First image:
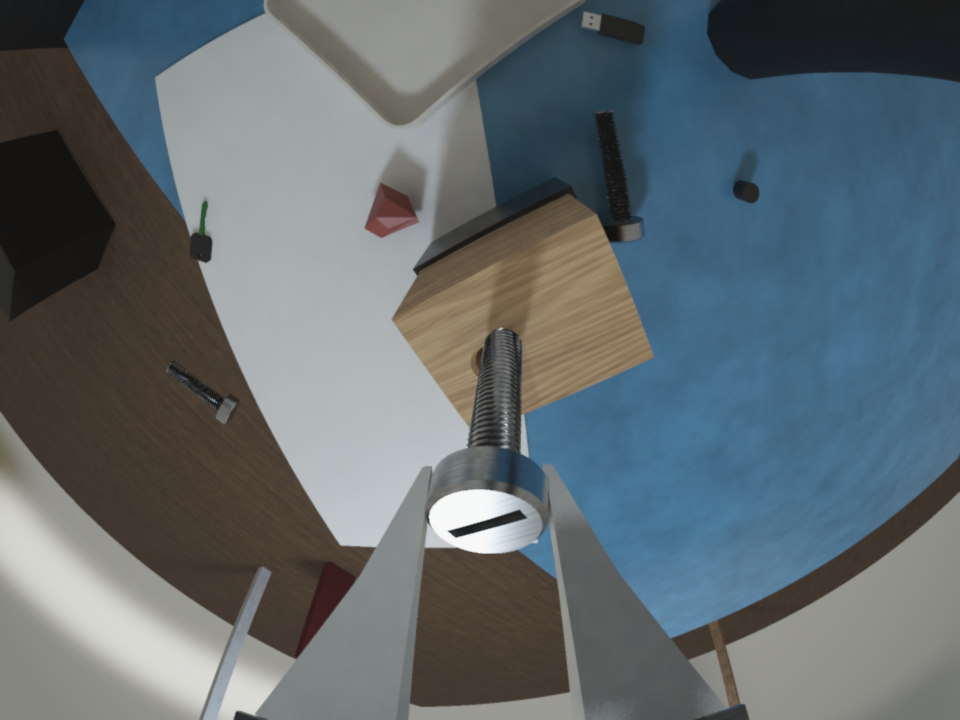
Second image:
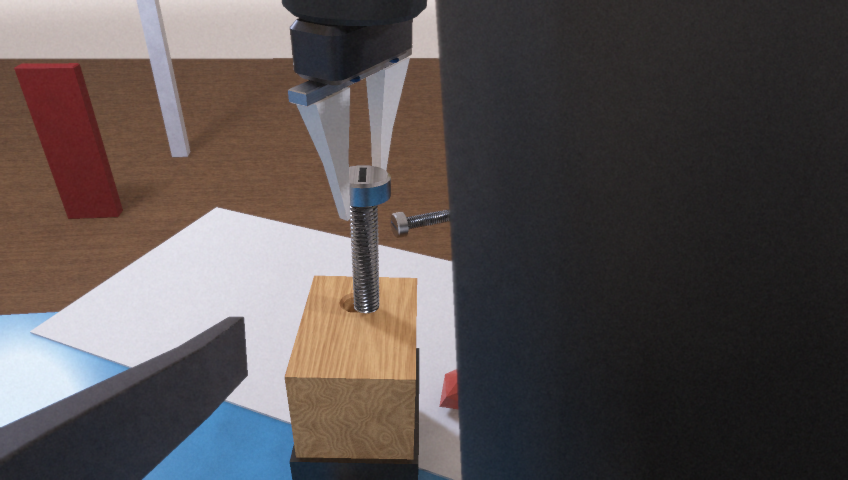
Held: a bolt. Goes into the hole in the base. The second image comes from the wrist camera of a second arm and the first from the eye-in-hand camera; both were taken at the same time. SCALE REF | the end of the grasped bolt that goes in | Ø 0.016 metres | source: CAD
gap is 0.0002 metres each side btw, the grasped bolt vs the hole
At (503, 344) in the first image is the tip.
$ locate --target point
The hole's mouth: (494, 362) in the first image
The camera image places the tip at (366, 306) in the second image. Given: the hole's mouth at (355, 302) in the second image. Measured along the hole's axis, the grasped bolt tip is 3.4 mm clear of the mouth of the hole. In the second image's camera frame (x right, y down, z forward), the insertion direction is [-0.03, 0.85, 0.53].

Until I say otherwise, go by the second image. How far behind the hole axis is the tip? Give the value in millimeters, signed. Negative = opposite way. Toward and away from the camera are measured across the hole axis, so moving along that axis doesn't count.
-9.4
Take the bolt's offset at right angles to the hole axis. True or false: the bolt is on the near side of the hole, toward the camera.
True
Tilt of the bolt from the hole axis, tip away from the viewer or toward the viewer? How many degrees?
toward, 3°
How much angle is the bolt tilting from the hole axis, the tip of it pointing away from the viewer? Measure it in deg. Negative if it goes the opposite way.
-3
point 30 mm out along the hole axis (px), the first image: (492, 404)
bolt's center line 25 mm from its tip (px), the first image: (500, 378)
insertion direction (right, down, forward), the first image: [0.05, -0.50, 0.86]
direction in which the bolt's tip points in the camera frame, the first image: [0.09, -0.53, 0.84]
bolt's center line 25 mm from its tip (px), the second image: (365, 272)
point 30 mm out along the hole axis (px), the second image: (354, 262)
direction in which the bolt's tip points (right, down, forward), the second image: [-0.02, 0.88, 0.48]
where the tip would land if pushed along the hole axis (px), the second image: (367, 311)
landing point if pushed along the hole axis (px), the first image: (503, 340)
